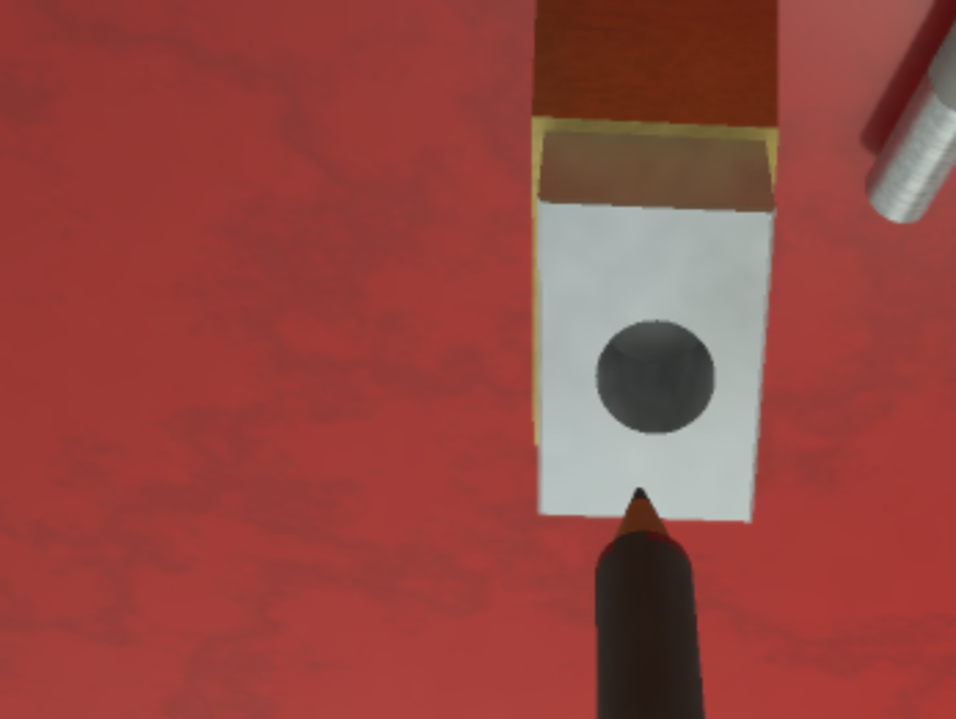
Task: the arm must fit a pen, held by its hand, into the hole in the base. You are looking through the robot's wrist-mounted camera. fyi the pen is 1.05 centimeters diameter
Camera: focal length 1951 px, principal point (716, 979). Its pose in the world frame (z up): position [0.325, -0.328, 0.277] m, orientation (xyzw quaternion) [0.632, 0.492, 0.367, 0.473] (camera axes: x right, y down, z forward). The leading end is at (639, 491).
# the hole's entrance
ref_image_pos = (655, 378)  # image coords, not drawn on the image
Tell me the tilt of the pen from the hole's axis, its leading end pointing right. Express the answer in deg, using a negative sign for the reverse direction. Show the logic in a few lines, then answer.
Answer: Leading end at (639, 491)
30 mm back along its center line: (646, 628)
If it were straight, that would be at (640, 629)
The difference has a component of 6.2 px right
At about 9.64 px/mm, that's 6.2 / 9.64 = 0.6 mm
Its back end leans asin(0.6 / 30) = 1° that way, so its leading end points left
=> -1
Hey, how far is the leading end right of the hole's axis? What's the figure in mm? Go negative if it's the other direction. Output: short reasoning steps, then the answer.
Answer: Leading end at (639, 491), hole at (655, 378)
Gap along the axis ≈ 17.5 mm
Pushed straight in, it lands at (639, 422)
Its miss has a component of 17.0 px left
Scale that way ≈ 8.27 px/mm
Offset = 17.0 / 8.27 = 2.1 mm
=> -2.1
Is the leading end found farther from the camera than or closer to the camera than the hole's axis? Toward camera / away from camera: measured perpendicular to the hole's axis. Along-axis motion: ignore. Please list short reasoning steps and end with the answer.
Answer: Leading end at (639, 491), hole at (655, 378)
Gap along the axis ≈ 17.5 mm
Pushed straight in, it lands at (639, 422)
Its miss has a component of 44.3 px farther from the camera
Scale that way ≈ 7.8 px/mm
Offset = 44.3 / 7.8 = 5.7 mm
=> Farther
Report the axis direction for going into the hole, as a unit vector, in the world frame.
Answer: [0.50, -0.16, -0.85]
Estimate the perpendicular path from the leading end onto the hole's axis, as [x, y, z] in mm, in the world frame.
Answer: [-4.1, 3.2, -3.0]
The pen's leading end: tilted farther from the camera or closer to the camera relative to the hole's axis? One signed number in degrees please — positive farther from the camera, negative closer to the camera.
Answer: 0
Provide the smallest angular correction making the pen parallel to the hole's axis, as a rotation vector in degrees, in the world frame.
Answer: [1, 0, 1]
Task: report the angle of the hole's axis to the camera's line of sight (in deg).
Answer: 25
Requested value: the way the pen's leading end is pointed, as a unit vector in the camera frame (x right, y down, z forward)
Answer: [-0.05, -0.66, 0.75]
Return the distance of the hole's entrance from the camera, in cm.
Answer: 24.5 cm
